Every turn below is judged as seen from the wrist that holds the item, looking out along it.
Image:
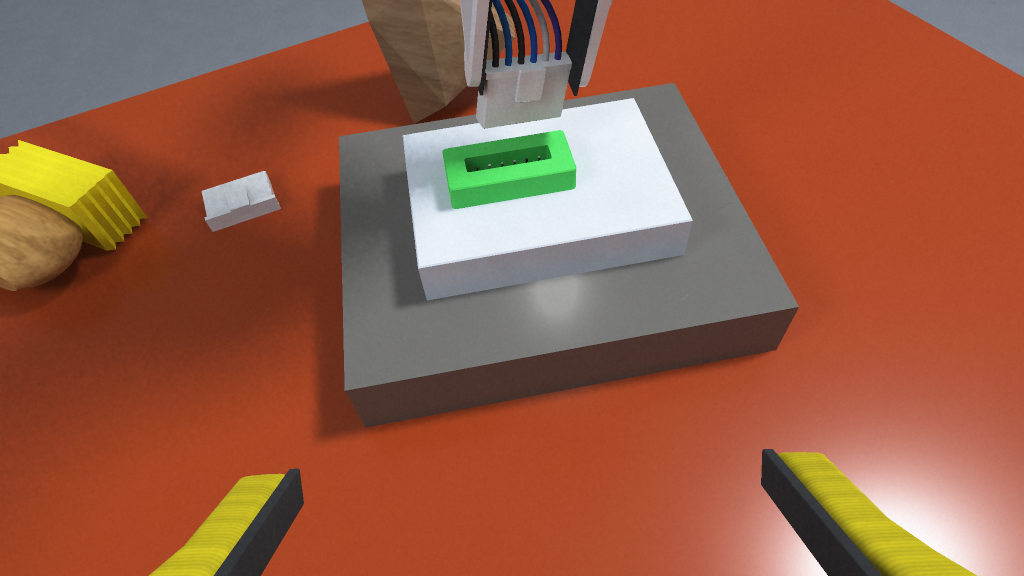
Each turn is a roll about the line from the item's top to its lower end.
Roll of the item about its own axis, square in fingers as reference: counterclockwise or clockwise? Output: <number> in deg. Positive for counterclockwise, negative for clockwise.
13
